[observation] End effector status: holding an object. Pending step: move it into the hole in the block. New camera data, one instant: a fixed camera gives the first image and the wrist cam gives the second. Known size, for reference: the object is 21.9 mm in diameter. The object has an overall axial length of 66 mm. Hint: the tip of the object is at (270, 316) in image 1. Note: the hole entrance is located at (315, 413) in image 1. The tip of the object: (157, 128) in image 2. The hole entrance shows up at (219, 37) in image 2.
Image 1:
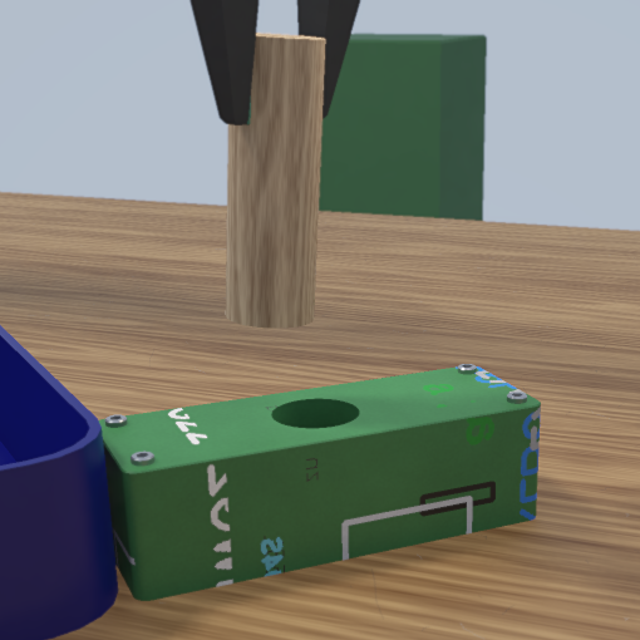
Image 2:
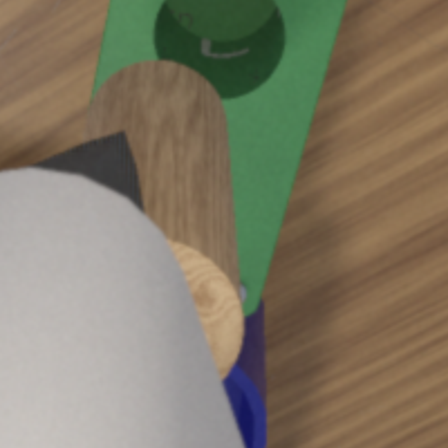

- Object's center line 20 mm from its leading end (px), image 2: (154, 175)
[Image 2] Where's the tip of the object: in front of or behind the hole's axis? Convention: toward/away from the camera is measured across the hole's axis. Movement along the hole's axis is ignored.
Behind
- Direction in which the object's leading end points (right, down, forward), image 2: [-0.01, -0.46, 0.89]
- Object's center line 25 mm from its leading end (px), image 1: (272, 215)
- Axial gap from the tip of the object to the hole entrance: 24.3 mm
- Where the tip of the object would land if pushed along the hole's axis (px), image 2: (165, 73)
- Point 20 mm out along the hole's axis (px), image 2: (217, 79)
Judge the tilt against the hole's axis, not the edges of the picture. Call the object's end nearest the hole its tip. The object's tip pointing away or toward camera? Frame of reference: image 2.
away
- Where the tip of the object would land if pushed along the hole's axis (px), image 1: (274, 408)
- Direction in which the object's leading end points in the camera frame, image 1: [-0.07, 0.93, 0.36]
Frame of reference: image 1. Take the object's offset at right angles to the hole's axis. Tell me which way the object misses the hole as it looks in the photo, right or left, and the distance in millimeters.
Left, 10.4 millimeters
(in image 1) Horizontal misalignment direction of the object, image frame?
left
